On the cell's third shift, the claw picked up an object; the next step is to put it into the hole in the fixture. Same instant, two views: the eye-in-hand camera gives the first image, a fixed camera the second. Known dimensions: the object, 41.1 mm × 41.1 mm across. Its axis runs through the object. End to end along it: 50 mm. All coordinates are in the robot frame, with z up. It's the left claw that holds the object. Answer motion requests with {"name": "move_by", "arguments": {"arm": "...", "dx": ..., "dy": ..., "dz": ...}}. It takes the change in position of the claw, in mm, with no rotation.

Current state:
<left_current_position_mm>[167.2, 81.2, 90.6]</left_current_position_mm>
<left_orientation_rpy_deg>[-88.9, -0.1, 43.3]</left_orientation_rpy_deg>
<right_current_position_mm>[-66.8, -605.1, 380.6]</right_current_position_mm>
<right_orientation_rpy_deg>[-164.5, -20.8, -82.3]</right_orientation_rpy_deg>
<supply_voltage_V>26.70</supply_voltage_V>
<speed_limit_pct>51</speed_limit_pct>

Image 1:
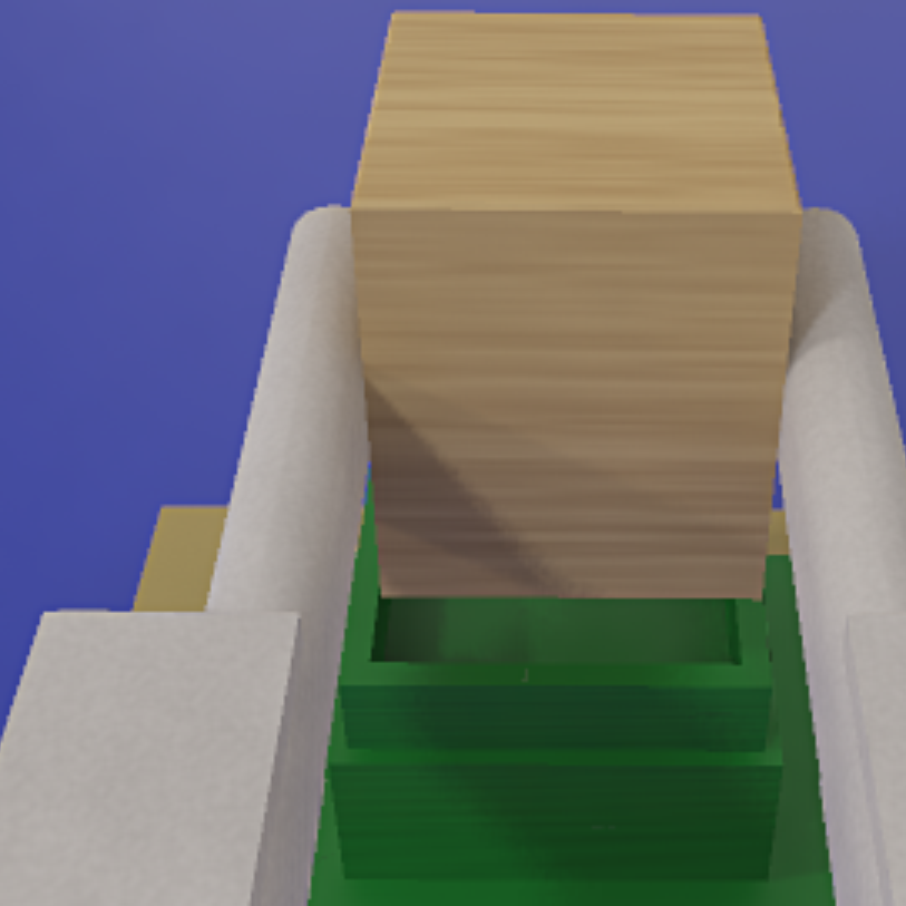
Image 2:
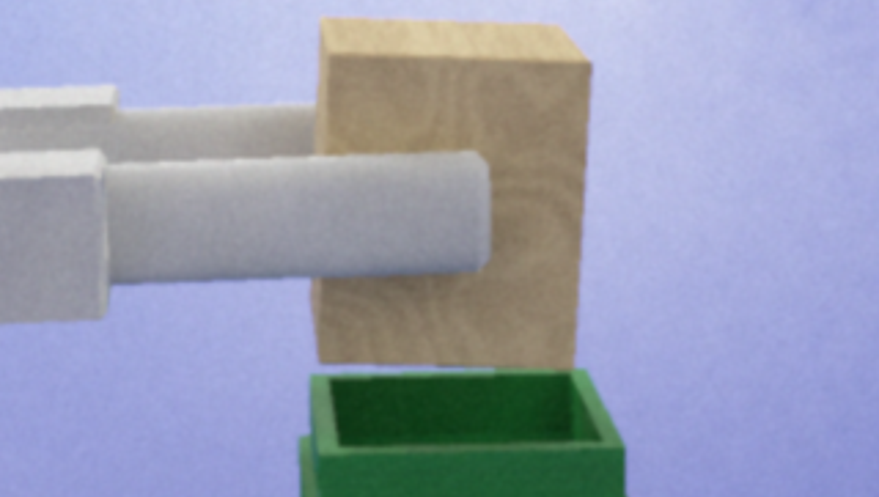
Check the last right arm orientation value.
[-164.5, -20.8, -82.3]
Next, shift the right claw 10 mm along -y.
{"name": "move_by", "arguments": {"arm": "right", "dx": 0.0, "dy": -10.0, "dz": 0.0}}
